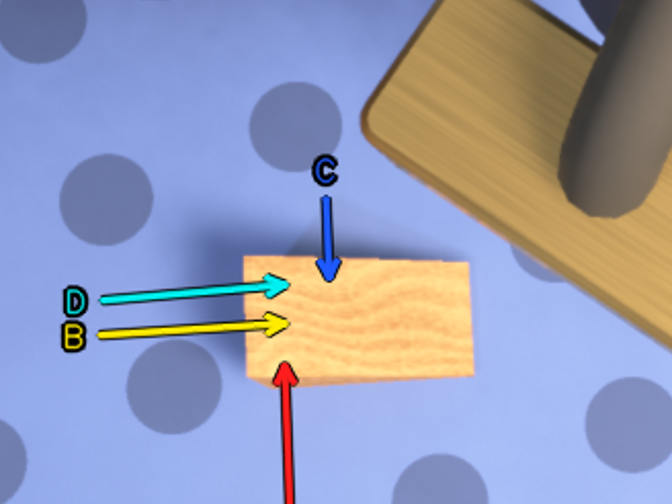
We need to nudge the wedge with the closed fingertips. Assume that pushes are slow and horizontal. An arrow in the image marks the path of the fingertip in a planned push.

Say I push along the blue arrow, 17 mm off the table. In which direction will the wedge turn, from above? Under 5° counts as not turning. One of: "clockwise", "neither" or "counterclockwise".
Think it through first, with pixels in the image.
The push goes from (326, 198) to (329, 277).
In the image, it goes mostly down.
The center of mass is at (336, 322). Projected to the push's height, it's at (333, 319).
The push's line passes through the center of mass.
Pushing down, through the center of mass, slides it with almost no turn.
Answer: neither
